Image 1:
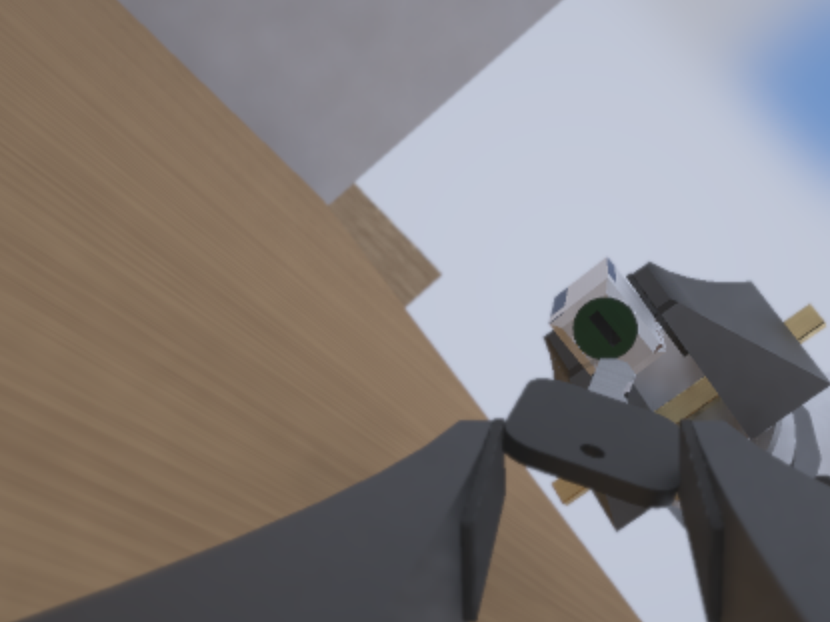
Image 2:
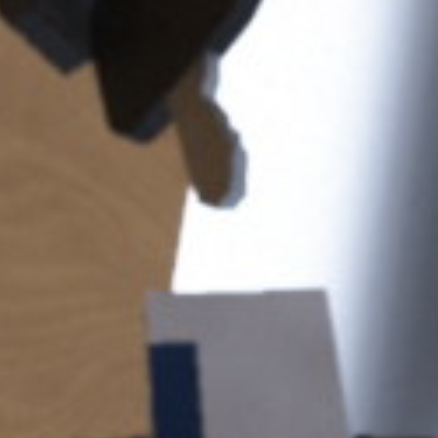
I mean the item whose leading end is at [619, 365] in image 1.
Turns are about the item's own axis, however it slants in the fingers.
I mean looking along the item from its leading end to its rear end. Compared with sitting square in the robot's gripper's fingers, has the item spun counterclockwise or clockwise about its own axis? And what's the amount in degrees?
counterclockwise, 17°
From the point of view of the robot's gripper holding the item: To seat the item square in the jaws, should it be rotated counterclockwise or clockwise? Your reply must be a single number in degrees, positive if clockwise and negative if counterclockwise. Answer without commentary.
-17
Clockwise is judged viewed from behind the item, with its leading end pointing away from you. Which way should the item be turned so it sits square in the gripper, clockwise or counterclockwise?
counterclockwise
